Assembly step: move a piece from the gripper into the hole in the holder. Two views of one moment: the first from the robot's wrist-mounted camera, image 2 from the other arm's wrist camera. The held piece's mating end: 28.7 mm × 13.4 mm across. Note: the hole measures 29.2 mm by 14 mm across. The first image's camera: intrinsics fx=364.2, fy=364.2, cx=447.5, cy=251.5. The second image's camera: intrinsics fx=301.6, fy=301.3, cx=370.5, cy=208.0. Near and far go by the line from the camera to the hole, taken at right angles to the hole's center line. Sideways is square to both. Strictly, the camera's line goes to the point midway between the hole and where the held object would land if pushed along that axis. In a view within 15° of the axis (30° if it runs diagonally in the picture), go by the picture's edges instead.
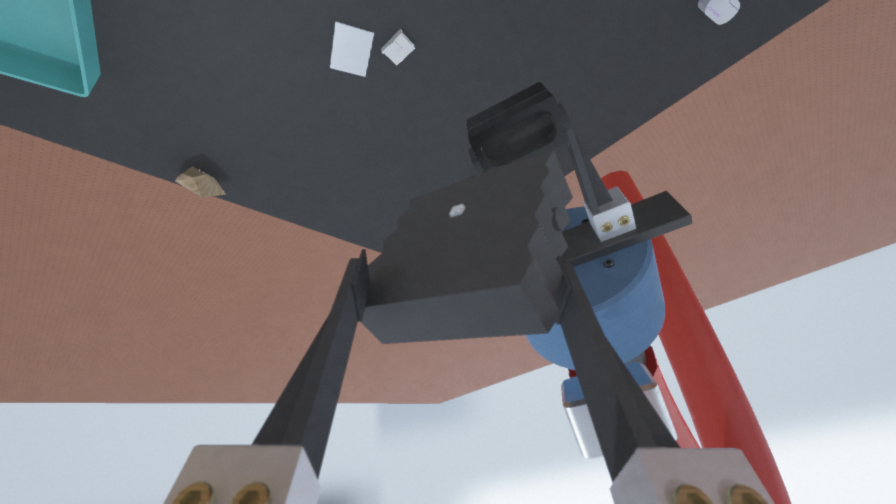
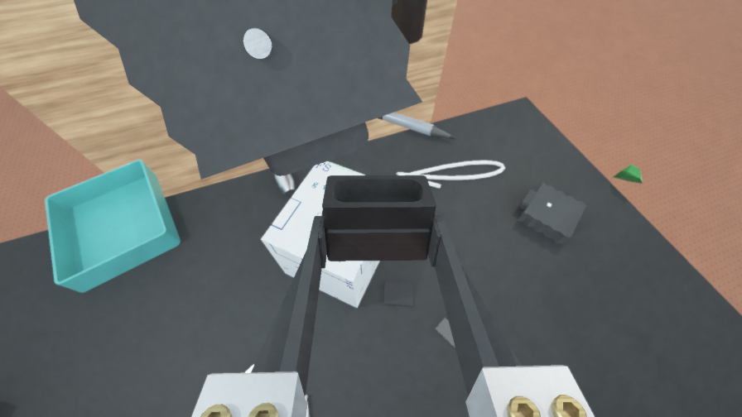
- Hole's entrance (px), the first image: (518, 140)
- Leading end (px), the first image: (488, 187)
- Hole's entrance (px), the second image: (378, 190)
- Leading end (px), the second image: (321, 153)
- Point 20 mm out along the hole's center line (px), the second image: (380, 130)
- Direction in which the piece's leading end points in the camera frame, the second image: [0.31, 0.77, 0.55]
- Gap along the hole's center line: 15.3 mm
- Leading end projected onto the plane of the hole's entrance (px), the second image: (325, 199)
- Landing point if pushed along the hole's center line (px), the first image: (485, 169)

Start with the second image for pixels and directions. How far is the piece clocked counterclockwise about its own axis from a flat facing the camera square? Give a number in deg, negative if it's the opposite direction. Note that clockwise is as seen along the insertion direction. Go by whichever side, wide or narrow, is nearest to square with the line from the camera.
-14

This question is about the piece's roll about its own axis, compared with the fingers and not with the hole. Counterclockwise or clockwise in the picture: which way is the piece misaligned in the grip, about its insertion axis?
counterclockwise

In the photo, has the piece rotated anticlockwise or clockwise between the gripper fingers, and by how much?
It has rotated 33° anticlockwise between the fingers.

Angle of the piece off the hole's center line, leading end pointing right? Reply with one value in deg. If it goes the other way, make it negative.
19

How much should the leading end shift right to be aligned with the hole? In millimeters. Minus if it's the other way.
16.7

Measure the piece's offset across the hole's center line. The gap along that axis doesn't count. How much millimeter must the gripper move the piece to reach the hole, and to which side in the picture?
16.7 mm to the right

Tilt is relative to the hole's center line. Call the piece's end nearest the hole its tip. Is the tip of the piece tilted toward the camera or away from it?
toward

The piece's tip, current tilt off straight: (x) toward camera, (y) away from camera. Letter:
x

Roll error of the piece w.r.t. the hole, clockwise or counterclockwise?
Counterclockwise

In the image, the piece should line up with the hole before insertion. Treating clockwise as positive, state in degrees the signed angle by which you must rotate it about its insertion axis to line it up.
+2°

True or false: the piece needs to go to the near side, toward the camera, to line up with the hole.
False

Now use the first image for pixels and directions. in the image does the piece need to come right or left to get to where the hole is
right
